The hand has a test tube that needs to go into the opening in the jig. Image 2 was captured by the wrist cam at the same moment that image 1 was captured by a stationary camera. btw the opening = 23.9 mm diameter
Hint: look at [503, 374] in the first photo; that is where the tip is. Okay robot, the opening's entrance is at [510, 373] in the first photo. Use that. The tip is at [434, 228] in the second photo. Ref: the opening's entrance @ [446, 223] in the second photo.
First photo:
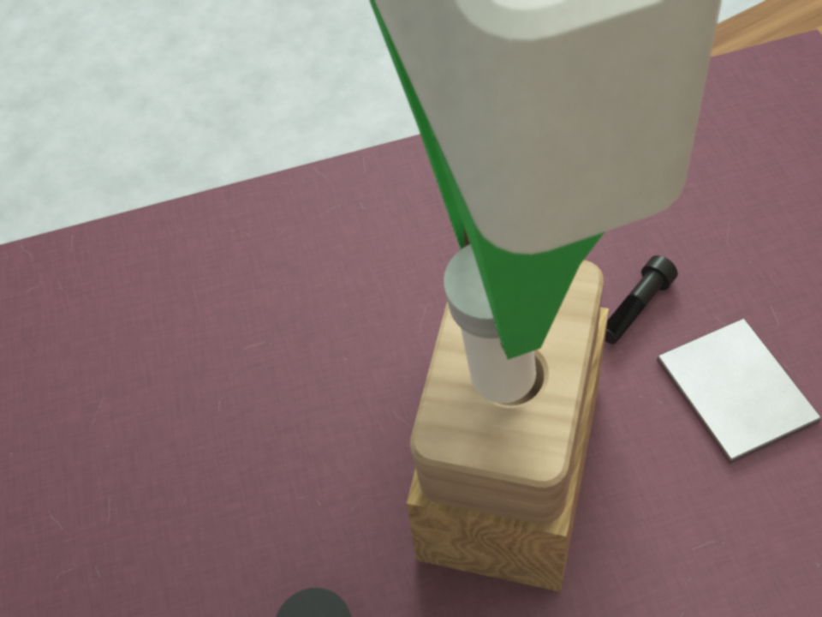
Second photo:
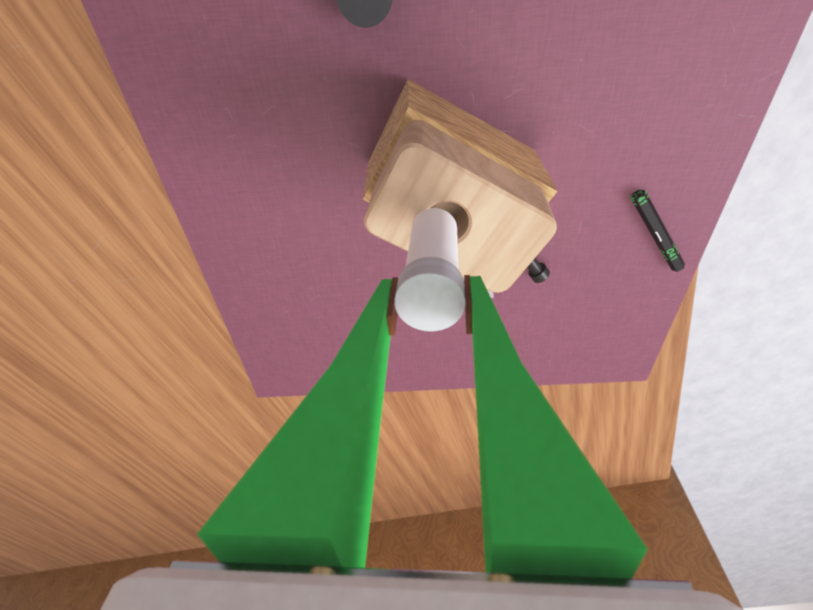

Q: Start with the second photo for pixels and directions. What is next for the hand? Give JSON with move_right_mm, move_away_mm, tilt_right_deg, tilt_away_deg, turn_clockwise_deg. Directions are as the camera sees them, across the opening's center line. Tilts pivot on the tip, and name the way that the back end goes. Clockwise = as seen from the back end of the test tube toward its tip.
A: {"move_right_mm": 6.1, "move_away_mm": 4.4, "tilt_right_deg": 0, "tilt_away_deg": 3, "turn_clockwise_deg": 0}
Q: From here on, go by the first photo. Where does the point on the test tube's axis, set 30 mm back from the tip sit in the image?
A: [497, 334]
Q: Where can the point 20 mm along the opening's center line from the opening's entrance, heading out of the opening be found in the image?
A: [510, 347]
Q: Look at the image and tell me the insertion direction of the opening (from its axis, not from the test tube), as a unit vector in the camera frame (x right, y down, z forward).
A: [0.09, 0.50, 0.86]
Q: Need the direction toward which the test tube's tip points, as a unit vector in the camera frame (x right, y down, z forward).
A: [0.14, 0.49, 0.86]
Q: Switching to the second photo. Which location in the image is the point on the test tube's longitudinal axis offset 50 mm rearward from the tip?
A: [431, 282]
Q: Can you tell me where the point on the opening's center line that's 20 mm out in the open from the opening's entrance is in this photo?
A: [446, 243]
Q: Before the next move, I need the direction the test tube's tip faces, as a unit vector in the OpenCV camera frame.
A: [0.08, -0.59, 0.81]
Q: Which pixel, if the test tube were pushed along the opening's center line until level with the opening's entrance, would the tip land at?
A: [434, 216]
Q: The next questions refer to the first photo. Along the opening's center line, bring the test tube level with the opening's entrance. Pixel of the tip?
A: [504, 391]
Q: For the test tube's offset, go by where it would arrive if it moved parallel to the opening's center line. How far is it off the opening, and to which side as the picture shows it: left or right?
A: 2.7 mm to the left
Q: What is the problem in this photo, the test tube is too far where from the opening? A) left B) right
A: A
